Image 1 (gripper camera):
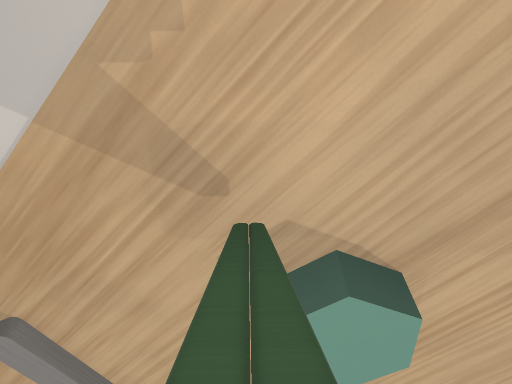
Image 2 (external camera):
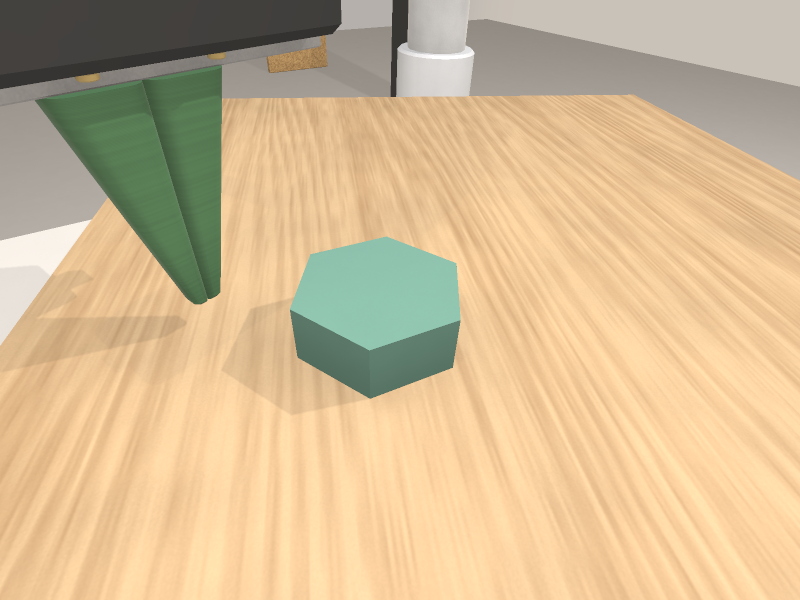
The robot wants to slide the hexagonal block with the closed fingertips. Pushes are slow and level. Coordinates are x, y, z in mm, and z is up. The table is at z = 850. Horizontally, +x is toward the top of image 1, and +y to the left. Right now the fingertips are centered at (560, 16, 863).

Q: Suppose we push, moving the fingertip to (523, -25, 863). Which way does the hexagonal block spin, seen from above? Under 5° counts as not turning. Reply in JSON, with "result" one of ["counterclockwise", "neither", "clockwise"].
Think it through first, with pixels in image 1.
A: The push goes from (248, 230) to (351, 297).
In image 1, it goes mostly right.
The center of mass is at (338, 324).
The push's line passes above the center of mass.
Pushing right, above the center of mass, turns it clockwise.
Answer: {"result": "clockwise"}
